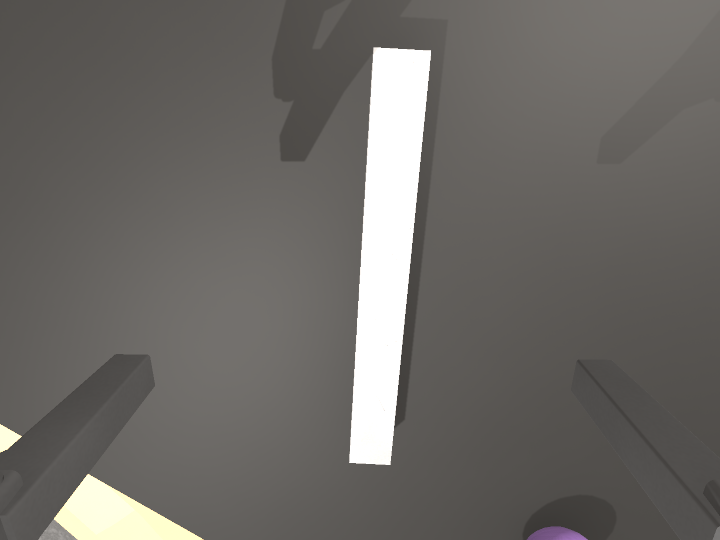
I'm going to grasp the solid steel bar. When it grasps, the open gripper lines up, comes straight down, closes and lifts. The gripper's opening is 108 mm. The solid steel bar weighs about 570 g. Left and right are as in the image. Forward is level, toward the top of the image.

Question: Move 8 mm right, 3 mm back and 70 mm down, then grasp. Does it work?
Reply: Yes.

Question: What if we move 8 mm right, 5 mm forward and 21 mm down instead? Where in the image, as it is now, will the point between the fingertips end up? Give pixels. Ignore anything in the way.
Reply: [388, 318]

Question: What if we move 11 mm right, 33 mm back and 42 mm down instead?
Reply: [391, 386]

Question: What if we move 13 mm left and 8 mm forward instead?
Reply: [310, 346]

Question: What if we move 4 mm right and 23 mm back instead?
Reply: [378, 445]

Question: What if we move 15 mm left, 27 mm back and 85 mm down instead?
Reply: [330, 320]

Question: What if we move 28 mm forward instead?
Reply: [362, 270]

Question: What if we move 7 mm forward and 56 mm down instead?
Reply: [364, 273]

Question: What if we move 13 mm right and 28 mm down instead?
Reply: [404, 323]
